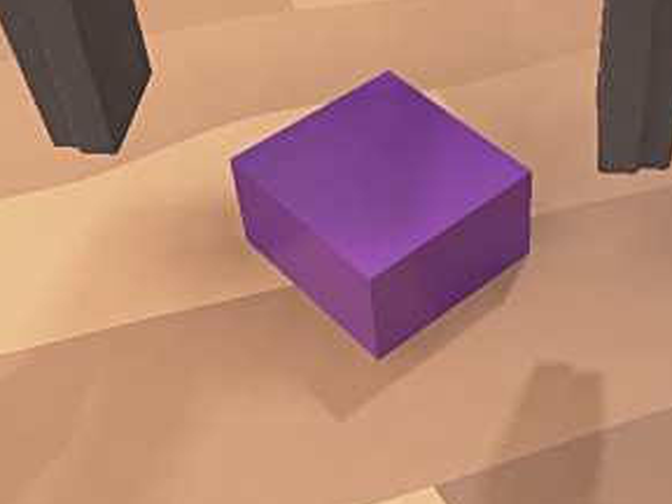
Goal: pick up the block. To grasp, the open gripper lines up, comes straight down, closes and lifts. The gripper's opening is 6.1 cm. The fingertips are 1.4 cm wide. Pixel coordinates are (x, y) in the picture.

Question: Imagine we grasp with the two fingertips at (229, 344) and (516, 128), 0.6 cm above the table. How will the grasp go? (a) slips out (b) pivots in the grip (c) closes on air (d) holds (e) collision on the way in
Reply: d
